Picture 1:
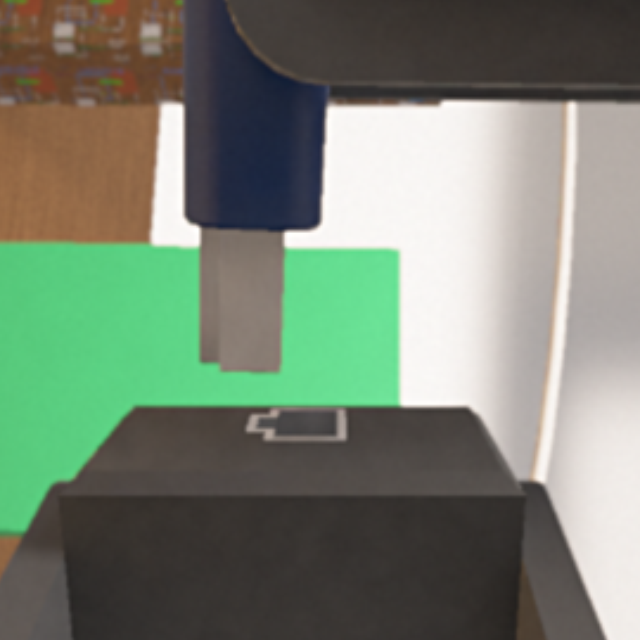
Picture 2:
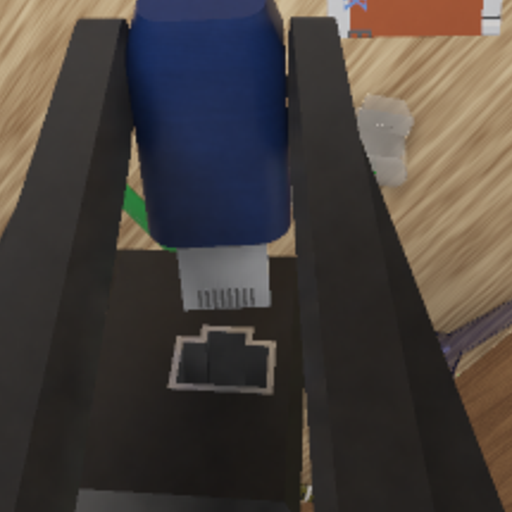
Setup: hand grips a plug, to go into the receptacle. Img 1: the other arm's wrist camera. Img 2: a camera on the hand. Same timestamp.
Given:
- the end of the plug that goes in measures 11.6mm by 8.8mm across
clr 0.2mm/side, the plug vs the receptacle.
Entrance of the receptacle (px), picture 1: [306, 423]
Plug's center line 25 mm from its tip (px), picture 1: [255, 120]
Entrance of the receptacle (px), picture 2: [223, 364]
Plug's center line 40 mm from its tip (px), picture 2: [206, 50]
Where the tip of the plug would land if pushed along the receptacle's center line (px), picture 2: [228, 328]
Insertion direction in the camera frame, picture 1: [0.00, 0.95, 0.32]
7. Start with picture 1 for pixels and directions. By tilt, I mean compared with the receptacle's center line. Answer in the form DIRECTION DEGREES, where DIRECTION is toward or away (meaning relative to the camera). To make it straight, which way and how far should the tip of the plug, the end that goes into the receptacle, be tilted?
toward 3
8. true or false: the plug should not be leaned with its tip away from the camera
true
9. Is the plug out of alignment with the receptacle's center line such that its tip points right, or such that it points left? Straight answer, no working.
Left
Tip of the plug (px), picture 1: [250, 360]
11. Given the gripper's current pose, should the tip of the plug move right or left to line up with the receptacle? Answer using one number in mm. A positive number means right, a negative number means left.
6.3
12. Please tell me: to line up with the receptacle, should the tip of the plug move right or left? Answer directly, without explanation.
Right
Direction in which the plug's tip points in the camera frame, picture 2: [0.04, 0.85, 0.52]
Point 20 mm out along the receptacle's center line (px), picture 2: [221, 252]
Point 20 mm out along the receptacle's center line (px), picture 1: [305, 242]
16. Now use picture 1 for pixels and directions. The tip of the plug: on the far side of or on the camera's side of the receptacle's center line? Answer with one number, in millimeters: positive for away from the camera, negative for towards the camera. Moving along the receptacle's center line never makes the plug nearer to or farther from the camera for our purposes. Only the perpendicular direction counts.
0.4
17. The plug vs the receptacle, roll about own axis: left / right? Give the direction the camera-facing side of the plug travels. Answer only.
Right
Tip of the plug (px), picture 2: [227, 290]
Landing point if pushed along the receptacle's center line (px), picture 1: [251, 423]
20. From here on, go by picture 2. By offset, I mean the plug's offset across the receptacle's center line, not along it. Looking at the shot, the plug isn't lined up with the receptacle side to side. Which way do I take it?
Left
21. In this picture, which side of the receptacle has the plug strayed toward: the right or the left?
It has strayed toward the right.
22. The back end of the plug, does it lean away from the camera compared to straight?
No
